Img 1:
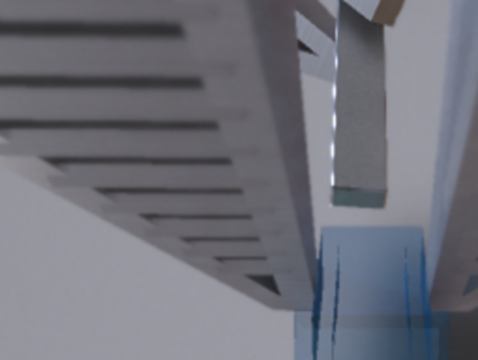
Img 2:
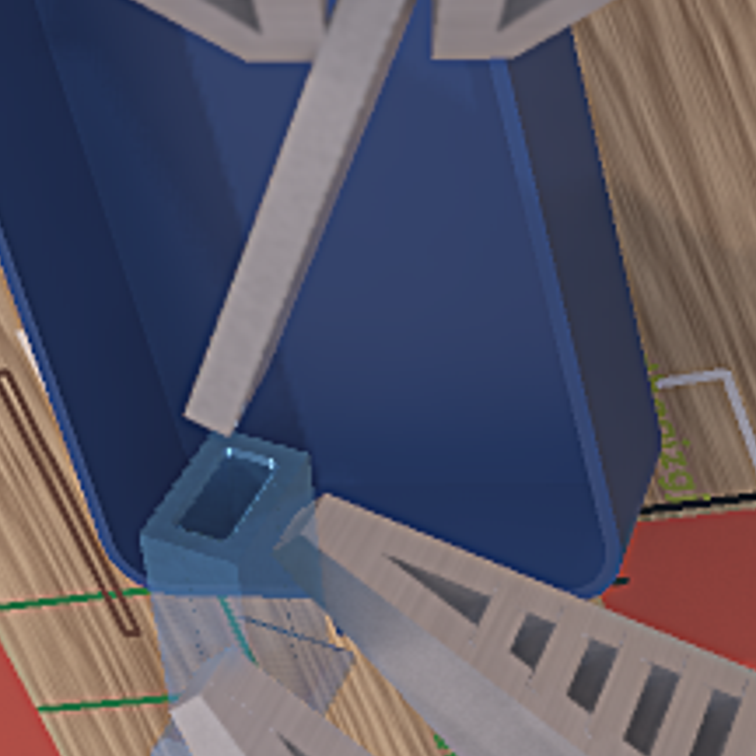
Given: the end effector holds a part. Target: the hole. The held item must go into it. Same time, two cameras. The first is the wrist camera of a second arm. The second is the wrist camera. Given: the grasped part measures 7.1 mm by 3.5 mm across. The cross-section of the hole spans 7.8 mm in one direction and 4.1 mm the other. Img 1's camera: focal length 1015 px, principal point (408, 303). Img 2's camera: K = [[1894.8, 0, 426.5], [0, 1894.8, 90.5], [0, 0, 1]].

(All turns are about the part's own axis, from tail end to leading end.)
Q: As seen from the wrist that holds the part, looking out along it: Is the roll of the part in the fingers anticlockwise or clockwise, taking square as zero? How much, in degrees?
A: 20.5 deg clockwise
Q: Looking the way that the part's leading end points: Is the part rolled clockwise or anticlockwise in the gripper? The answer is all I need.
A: Clockwise
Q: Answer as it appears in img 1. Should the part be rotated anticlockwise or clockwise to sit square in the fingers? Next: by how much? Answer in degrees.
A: 20.5 deg clockwise
